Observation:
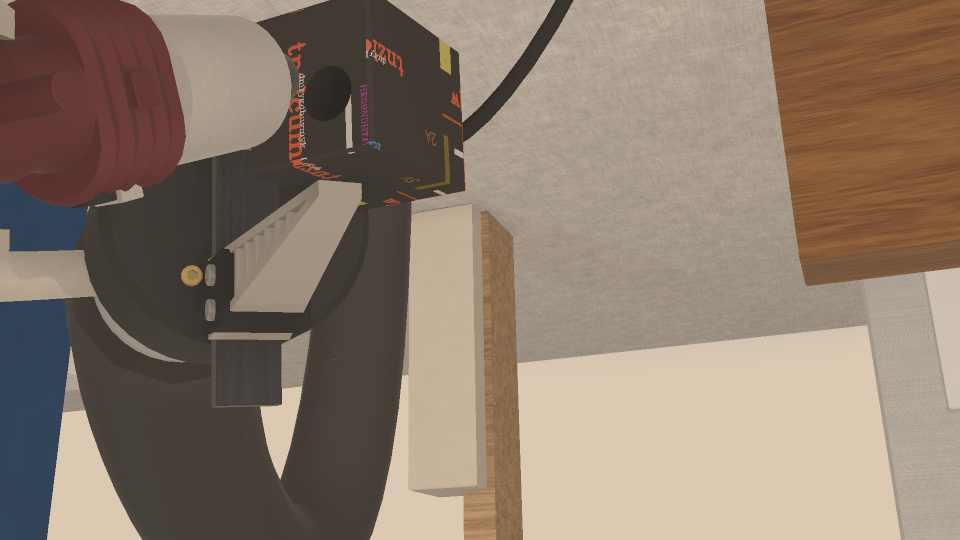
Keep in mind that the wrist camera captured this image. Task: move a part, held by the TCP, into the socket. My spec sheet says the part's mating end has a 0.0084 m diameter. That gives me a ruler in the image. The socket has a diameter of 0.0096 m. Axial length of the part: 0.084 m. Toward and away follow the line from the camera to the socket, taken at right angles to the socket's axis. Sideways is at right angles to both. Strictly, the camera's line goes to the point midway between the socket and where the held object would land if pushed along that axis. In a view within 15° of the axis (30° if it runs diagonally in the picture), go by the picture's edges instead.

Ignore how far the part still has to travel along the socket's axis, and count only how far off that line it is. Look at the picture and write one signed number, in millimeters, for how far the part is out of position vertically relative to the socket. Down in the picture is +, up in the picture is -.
+1.6 mm
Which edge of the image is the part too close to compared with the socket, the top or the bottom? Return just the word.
bottom
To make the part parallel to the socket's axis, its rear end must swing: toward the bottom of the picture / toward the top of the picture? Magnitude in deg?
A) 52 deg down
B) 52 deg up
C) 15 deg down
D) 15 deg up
D
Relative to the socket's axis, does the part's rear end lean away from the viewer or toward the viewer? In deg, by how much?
Toward, 19 deg
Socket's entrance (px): (327, 93)
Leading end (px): (276, 78)
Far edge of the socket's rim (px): (307, 83)
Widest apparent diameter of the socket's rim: 58 px
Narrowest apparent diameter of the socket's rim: 45 px
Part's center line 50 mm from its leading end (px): (53, 103)
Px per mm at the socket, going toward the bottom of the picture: 6.0
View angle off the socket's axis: 40 deg
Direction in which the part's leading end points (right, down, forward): [0.29, -0.23, 0.93]
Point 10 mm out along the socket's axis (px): (290, 74)
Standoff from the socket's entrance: 12.2 mm
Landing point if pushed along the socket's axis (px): (322, 101)
